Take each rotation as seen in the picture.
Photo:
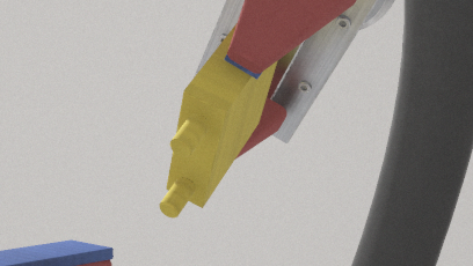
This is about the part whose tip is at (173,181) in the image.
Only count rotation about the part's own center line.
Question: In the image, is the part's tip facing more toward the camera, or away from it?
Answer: Toward
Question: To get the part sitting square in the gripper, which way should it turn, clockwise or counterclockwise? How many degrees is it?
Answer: 8° clockwise
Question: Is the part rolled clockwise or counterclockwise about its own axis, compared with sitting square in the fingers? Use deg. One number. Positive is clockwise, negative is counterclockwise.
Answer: -8
